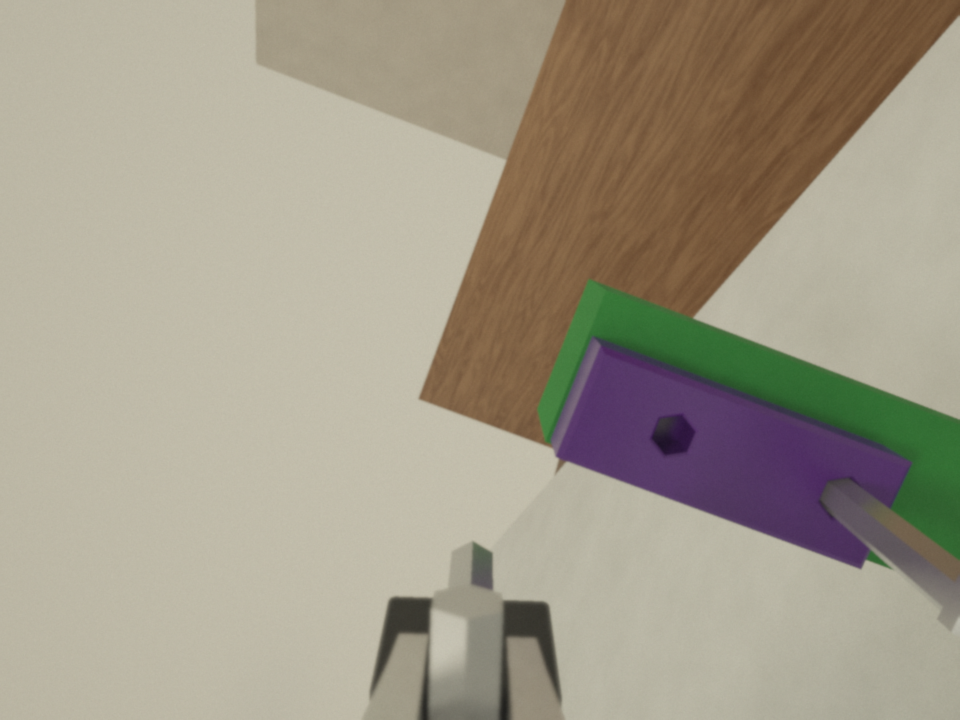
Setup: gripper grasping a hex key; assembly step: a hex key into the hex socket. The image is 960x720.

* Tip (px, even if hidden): (471, 561)
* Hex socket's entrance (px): (674, 435)
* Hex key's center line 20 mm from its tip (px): (469, 625)
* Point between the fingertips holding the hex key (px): (466, 659)
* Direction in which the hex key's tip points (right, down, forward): [0.01, -0.17, 0.99]
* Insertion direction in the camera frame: [0.01, -0.17, 0.99]
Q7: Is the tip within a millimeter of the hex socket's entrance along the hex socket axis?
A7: No
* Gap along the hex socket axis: 22.0 mm
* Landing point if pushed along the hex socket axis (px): (474, 511)
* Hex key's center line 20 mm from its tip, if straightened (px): (469, 625)
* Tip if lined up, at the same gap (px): (705, 474)
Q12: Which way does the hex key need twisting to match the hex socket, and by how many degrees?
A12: Clockwise, 18.6°
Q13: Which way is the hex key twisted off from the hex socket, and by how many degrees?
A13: Counterclockwise, 18.6°
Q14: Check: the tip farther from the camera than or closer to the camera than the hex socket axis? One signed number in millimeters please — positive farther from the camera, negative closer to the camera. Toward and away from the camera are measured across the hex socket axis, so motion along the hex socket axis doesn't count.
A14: 2.3
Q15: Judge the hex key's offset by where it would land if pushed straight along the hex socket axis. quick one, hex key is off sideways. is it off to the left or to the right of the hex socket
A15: to the left
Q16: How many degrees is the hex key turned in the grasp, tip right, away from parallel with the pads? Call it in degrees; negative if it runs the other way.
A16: 0.4
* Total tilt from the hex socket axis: 0.0°
